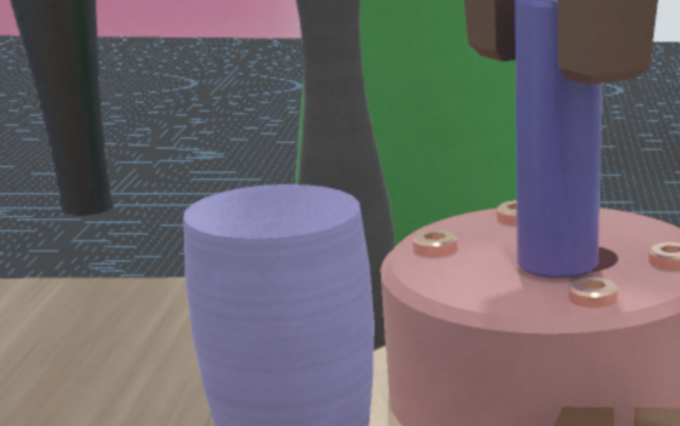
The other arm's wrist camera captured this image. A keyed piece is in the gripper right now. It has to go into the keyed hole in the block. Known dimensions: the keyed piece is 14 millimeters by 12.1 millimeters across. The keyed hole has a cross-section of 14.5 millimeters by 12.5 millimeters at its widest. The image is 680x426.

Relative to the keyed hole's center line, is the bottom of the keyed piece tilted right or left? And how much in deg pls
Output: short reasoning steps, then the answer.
Bottom at [557, 265]
20 mm back along its center line: [558, 132]
If it were straight, that would be at [557, 133]
The difference has a component of 1.1 px right
At about 7.07 px/mm, that's 1.1 / 7.07 = 0.2 mm
Its rear end leans asin(0.2 / 20) = 1° that way, so its bottom points left
Final answer: Left, 1°

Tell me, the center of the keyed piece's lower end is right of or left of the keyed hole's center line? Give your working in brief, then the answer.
Bottom at [557, 265], keyed hole at [577, 258]
Gap along the axis ≈ 0.5 mm
Pushed straight in, it lands at [557, 268]
Its miss has a component of 19.7 px left
Scale that way ≈ 6.67 px/mm
Offset = 19.7 / 6.67 = 3.0 mm
Final answer: Left

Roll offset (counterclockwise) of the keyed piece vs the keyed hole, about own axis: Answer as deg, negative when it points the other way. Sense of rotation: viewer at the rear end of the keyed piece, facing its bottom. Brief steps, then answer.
Across its bottom, its midline runs from [529, 273] to [585, 258]
Matched to the keyed hole, that would run from [534, 274] to [580, 256]
So it's rolled about 12° clockwise
Final answer: -12

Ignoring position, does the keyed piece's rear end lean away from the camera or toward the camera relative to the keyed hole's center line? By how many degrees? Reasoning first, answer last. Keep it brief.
If it were straight, the keyed piece would be seen about 69° from end-on
It's seen about 70° from end-on
Its rear end leans 70 - 69 = 1° away from the camera, so its bottom points toward the camera
Final answer: Away, 1°

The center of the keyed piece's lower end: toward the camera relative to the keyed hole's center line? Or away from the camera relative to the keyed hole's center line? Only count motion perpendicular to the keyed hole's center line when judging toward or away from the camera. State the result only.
Toward
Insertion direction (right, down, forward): [-0.02, 0.91, 0.41]
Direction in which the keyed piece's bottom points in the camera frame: [-0.03, 0.92, 0.39]
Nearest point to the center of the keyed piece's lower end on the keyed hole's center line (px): [577, 255]
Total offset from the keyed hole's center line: 5.4 mm
